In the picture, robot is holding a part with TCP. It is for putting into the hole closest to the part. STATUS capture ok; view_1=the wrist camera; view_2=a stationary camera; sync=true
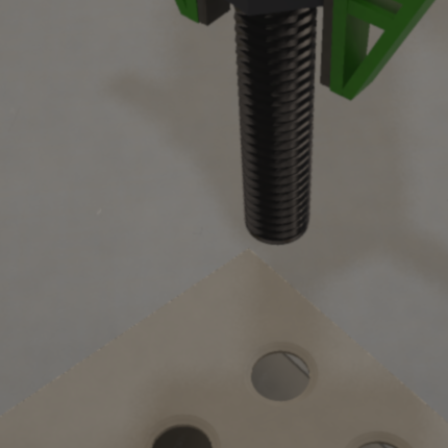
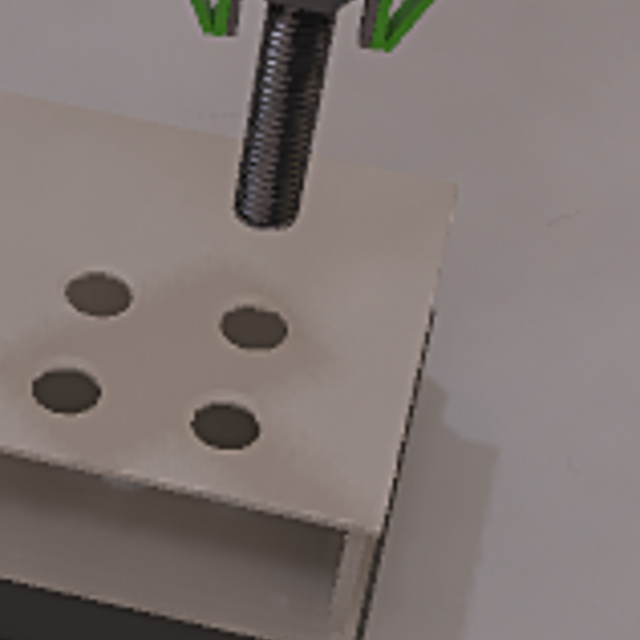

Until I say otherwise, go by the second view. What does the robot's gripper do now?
It's lined up and straight, so guide it straight in.
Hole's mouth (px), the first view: x=280, y=373
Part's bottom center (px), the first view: x=277, y=221
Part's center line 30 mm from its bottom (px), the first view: x=275, y=58
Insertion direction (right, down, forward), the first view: [-0.01, 0.61, 0.79]
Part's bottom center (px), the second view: x=265, y=211
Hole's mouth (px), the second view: x=226, y=421
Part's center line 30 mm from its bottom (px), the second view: x=295, y=47
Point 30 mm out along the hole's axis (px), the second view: x=251, y=281
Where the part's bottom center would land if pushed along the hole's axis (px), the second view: x=227, y=419
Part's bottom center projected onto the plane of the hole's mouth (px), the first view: x=278, y=374
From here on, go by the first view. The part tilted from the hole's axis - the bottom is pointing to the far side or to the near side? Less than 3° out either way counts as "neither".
neither
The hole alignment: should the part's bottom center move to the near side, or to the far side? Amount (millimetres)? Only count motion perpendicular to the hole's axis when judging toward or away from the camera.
0 mm
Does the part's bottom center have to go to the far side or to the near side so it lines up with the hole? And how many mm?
0 mm
